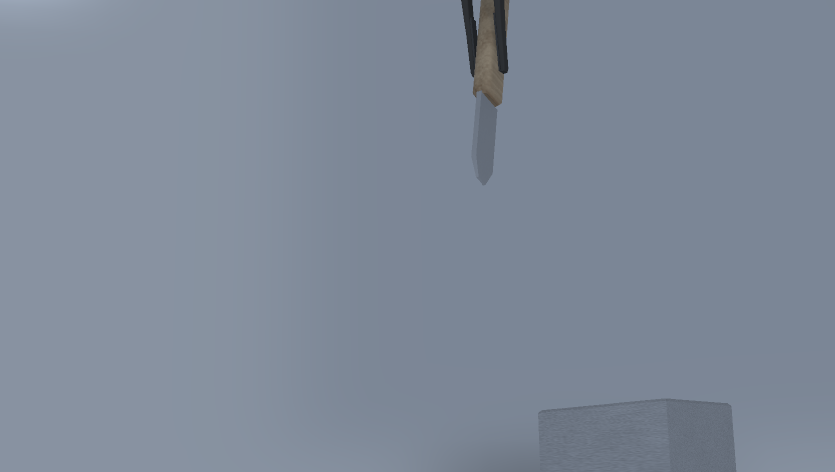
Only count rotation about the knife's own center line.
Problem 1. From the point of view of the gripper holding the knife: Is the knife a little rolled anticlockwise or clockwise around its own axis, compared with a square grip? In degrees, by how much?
Clockwise, 9.4 deg
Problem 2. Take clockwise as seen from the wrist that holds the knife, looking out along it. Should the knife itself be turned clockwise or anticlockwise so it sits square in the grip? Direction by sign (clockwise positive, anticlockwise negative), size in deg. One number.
-9.4
